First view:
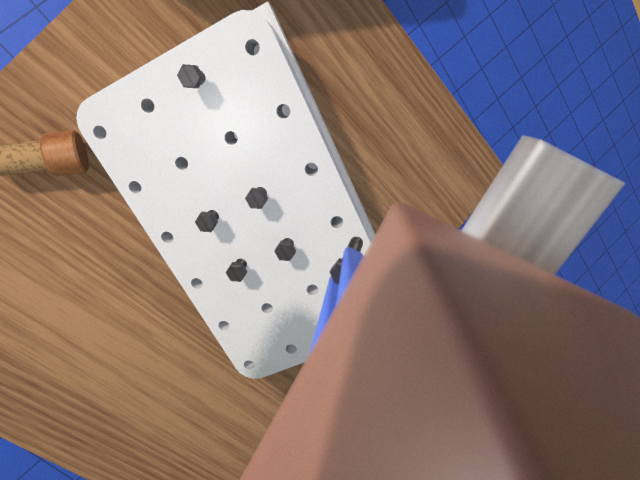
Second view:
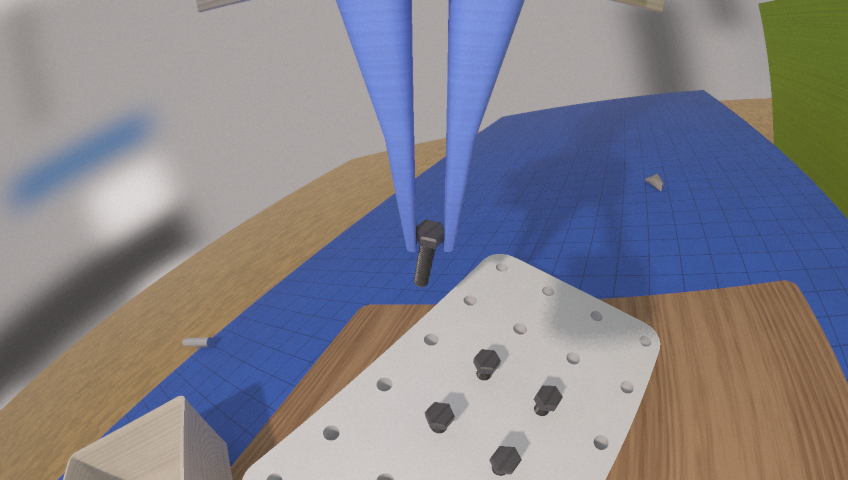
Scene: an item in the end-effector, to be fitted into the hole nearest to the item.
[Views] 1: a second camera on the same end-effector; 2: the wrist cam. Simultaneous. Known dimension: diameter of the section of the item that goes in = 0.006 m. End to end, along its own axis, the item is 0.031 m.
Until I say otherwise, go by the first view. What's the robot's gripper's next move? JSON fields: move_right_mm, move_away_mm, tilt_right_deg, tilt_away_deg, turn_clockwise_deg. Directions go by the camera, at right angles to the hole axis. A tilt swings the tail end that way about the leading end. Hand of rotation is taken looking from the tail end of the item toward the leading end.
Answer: {"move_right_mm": -8.9, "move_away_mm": -0.2, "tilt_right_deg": 12, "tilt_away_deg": -2, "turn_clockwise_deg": 0}
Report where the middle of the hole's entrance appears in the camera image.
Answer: (336, 222)
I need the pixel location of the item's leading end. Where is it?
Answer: (356, 242)
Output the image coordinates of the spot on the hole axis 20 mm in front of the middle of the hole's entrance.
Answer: (336, 235)
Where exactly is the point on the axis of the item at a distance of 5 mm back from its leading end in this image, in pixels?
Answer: (354, 246)
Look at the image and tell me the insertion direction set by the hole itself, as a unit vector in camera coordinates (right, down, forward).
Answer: [0.05, -0.35, 0.93]
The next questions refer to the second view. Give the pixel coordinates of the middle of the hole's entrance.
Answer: (431, 339)
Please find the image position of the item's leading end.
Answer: (420, 281)
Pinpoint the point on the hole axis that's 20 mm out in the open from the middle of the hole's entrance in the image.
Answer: (431, 311)
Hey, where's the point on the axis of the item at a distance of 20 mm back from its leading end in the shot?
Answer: (426, 250)
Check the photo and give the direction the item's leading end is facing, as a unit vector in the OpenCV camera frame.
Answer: [-0.13, 0.66, 0.74]
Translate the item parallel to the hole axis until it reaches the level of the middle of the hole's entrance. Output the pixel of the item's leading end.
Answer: (422, 325)
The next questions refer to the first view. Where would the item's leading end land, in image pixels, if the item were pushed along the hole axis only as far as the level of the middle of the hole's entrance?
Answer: (354, 221)
